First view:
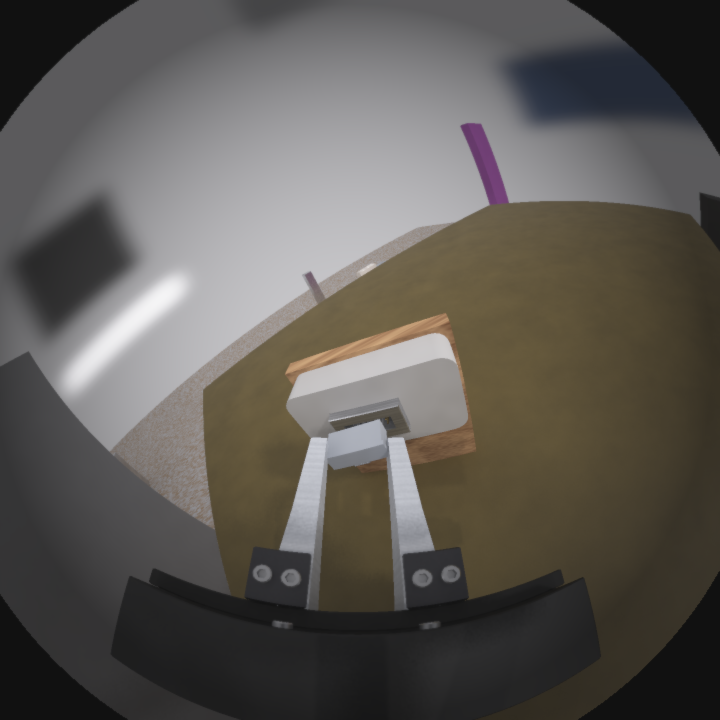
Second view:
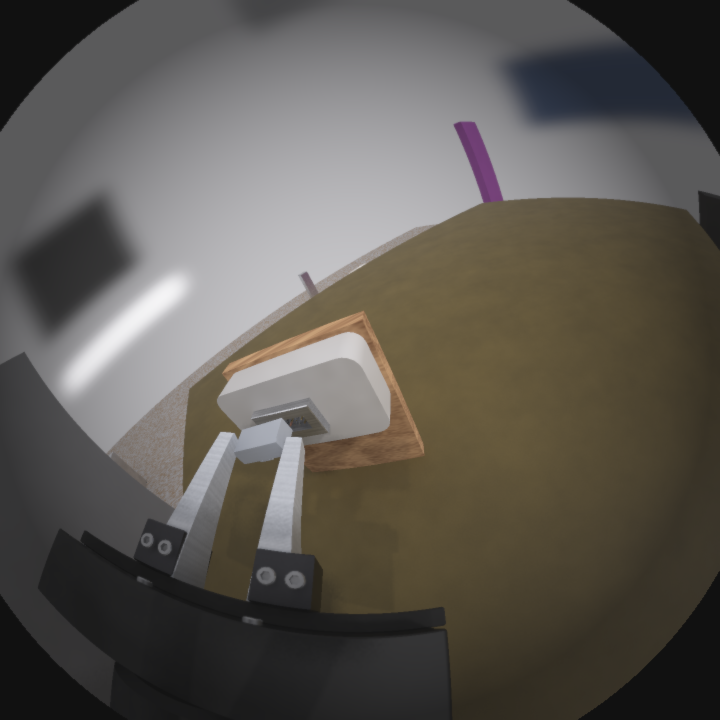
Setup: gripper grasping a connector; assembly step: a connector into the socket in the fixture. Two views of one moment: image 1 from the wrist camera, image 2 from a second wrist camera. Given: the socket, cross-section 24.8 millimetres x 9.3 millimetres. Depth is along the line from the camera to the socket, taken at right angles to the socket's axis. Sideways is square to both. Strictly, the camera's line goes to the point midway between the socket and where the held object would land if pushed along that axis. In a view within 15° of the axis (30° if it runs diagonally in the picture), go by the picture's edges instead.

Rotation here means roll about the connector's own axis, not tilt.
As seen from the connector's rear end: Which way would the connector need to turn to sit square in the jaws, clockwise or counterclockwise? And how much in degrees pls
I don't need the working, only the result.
Clockwise, 24°
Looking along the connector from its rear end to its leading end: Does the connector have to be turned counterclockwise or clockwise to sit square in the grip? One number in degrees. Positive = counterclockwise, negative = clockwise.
-24
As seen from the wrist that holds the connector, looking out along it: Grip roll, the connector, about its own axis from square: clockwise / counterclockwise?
Counterclockwise
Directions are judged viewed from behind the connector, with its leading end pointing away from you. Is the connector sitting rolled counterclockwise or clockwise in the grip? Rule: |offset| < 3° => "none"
Counterclockwise
